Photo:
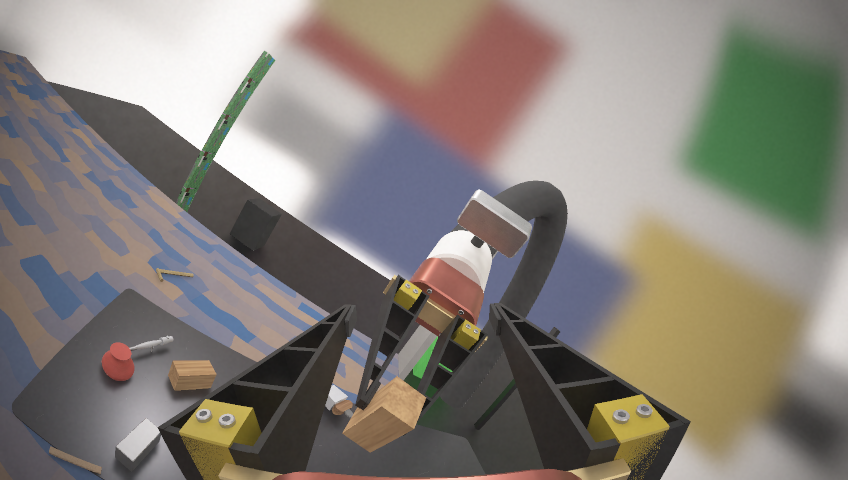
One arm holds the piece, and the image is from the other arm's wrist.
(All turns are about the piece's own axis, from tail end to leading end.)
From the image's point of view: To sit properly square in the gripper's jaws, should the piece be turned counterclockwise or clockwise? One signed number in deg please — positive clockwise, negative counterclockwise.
-7

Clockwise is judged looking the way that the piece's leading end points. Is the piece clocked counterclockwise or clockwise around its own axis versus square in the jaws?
counterclockwise

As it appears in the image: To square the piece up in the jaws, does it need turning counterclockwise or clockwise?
counterclockwise
